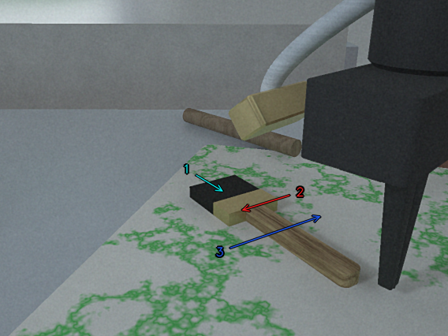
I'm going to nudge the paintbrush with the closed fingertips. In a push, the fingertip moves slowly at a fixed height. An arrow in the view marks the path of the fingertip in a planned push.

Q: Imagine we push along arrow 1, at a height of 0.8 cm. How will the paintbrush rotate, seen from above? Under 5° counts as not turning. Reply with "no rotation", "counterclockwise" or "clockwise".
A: no rotation
